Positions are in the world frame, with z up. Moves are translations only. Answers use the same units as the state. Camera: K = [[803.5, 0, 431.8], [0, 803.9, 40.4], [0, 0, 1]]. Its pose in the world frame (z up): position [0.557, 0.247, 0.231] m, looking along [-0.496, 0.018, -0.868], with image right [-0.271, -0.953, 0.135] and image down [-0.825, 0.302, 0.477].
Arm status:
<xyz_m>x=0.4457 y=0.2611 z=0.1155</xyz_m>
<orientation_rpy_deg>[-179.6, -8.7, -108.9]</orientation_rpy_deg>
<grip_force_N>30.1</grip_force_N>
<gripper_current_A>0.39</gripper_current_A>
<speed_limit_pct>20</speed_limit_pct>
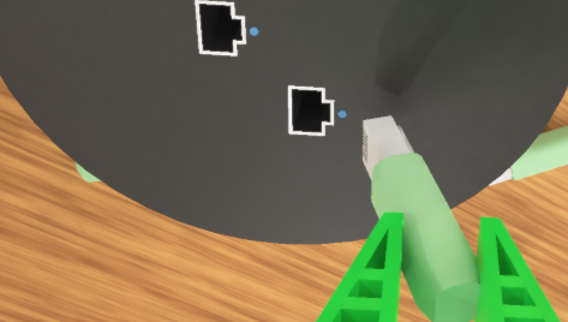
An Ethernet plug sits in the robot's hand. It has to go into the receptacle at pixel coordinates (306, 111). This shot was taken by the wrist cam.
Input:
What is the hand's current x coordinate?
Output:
0.4457
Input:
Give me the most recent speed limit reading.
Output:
20%
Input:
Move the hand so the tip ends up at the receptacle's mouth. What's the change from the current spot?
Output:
x=0.0049 y=0.0151 z=-0.0122
